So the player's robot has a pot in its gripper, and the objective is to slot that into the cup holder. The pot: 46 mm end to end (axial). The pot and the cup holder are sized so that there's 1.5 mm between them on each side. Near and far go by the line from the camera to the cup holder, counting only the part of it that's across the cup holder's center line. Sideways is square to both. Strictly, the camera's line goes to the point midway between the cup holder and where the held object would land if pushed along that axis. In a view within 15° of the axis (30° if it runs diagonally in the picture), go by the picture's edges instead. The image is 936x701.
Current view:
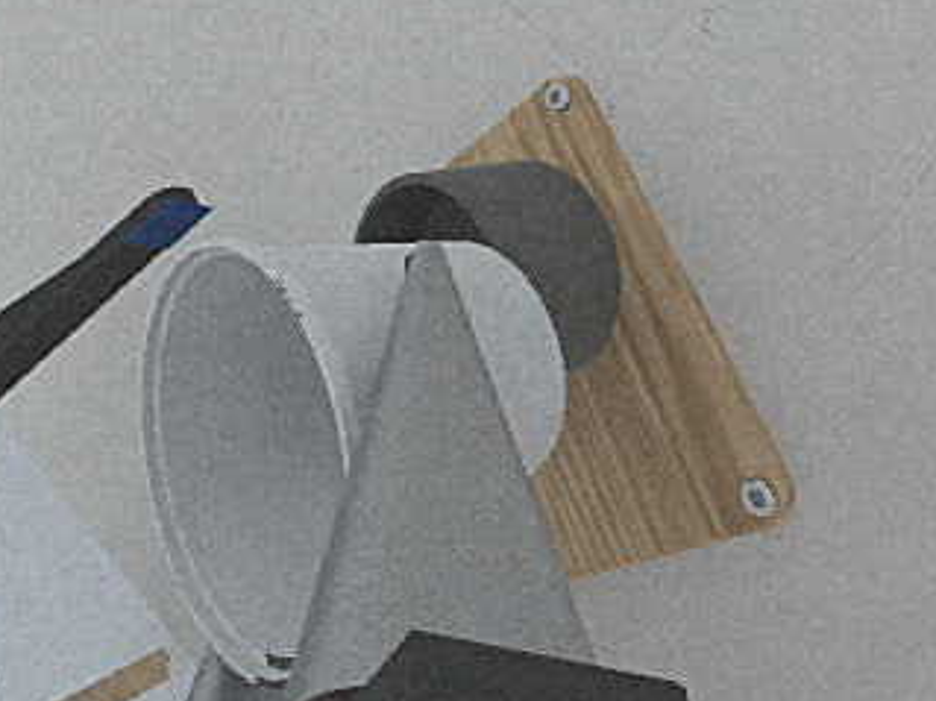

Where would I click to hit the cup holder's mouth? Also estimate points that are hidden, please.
[422, 295]
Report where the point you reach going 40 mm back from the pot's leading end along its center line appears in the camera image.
[270, 434]
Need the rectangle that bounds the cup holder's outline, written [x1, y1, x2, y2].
[355, 183, 504, 411]
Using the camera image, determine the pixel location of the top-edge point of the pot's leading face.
[442, 245]
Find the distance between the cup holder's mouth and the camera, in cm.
16.2 cm
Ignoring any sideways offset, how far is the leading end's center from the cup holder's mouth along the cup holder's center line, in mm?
4.2 mm
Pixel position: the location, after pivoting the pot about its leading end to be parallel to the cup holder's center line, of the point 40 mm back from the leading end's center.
[270, 434]
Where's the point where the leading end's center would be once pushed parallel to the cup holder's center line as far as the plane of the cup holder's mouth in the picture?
[490, 352]
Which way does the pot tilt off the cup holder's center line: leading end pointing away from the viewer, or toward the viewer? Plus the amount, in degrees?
0 degrees
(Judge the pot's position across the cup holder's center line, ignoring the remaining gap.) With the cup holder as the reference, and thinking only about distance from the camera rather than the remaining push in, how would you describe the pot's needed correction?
Further from the camera
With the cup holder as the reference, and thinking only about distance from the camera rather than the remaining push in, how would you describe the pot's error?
Closer to the camera than the target
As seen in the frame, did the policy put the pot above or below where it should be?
Below
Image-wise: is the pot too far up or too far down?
Too far down
